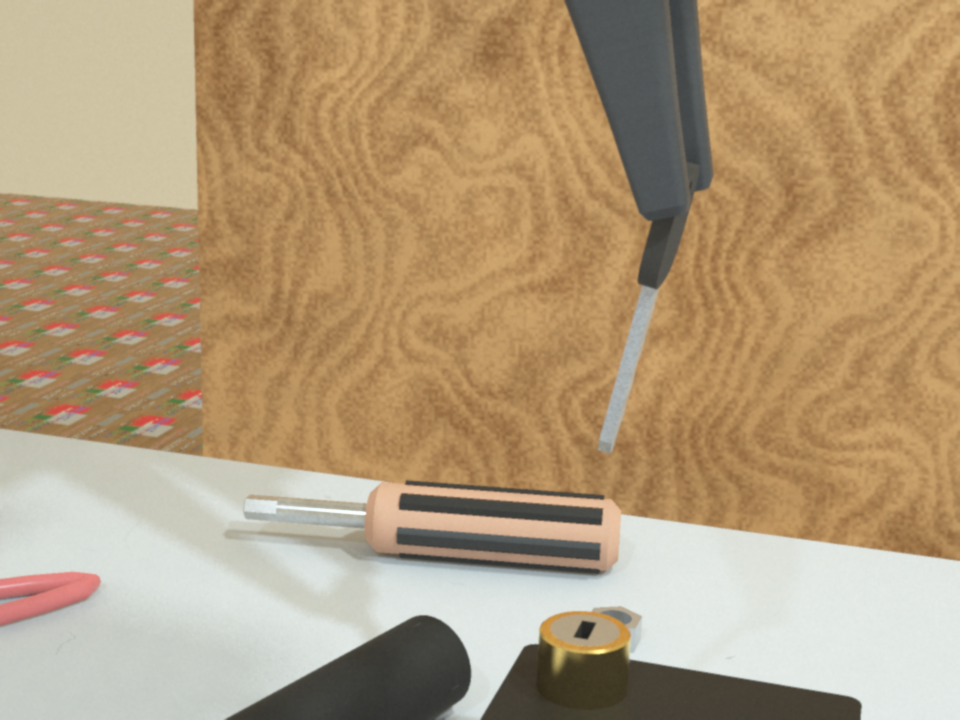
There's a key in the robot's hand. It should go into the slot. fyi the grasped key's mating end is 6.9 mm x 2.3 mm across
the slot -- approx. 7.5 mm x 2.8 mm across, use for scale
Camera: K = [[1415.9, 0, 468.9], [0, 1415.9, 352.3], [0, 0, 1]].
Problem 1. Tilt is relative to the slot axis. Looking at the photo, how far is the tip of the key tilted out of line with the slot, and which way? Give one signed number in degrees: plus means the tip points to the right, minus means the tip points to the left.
-11°
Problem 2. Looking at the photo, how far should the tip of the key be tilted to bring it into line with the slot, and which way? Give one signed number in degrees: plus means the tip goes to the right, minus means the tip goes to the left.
11°
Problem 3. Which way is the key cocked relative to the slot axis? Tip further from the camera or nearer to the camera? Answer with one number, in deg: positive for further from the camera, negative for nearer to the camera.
6
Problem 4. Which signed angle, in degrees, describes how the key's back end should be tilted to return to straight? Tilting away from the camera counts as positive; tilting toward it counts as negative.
+6°
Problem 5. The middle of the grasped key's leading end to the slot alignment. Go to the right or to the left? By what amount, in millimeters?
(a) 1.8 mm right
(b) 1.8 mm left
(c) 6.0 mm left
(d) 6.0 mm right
b
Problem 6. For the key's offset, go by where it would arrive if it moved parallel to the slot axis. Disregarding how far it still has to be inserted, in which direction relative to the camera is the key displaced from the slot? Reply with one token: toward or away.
toward
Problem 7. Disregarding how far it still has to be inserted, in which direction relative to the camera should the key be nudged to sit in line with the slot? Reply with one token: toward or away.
away
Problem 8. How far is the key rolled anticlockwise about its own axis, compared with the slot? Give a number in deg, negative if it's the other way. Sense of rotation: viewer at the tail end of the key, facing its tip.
0
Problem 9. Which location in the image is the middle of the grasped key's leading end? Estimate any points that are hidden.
[605, 449]
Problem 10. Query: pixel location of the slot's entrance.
[584, 630]
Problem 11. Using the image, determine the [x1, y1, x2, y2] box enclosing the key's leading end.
[598, 445, 612, 453]
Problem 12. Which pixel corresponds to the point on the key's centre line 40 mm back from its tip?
[664, 240]
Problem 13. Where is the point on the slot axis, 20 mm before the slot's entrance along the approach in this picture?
[590, 530]
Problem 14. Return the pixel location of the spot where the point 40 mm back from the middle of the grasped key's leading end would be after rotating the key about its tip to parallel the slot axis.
[618, 228]
